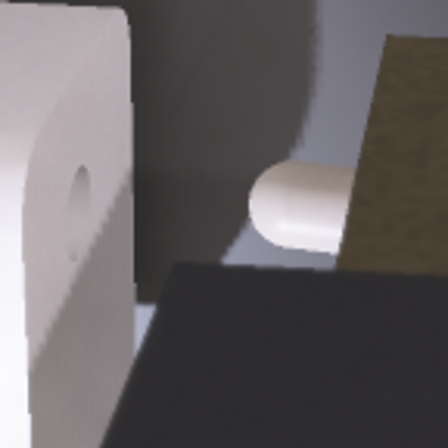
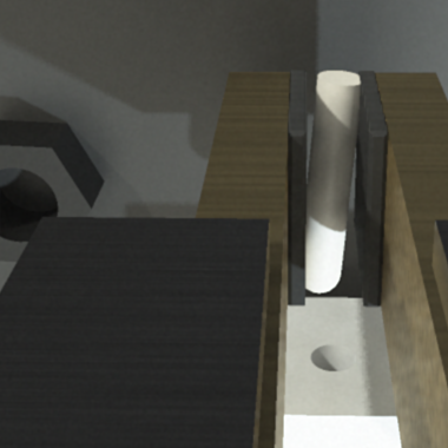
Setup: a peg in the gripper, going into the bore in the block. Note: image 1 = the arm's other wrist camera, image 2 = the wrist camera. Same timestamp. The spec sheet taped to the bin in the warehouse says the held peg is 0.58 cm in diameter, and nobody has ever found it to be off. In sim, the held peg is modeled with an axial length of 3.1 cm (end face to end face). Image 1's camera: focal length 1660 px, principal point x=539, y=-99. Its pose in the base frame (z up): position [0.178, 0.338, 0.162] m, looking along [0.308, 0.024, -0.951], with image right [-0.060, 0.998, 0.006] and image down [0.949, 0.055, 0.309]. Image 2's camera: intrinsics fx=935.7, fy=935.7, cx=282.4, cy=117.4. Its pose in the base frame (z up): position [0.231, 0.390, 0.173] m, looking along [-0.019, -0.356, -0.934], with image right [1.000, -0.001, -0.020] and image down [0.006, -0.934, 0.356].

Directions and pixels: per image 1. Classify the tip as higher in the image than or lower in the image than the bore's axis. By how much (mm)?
1.6 mm higher
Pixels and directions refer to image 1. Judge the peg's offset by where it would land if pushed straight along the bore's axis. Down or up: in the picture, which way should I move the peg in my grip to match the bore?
down
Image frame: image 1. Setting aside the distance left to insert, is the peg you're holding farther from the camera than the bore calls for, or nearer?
Nearer
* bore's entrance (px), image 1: x=78, y=213
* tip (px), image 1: x=250, y=198
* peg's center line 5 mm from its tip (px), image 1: x=323, y=207
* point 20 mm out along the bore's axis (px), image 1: x=368, y=227
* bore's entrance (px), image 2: x=333, y=357
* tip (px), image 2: x=317, y=289
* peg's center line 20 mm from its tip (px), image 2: x=332, y=156
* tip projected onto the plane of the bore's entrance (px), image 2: x=316, y=362
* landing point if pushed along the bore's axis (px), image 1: x=73, y=189
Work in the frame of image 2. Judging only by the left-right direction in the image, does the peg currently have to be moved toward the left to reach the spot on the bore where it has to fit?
No
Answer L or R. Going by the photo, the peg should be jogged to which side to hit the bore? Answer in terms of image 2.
R
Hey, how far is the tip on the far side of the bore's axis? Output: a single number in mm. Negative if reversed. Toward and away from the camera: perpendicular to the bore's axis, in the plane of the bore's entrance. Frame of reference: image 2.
-1.3
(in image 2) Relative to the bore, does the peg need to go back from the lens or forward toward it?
Back from the lens, 1.3 mm.
